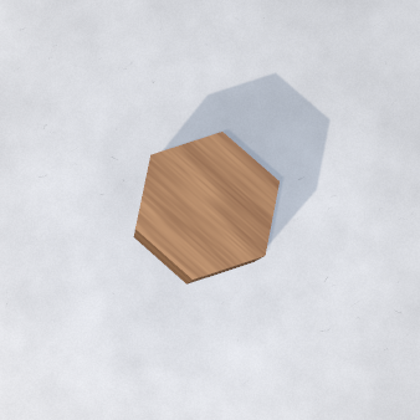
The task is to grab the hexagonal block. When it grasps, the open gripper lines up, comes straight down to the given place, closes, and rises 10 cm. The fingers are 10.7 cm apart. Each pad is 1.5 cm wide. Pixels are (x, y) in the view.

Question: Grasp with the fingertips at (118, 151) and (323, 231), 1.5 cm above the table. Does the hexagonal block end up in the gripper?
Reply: Yes
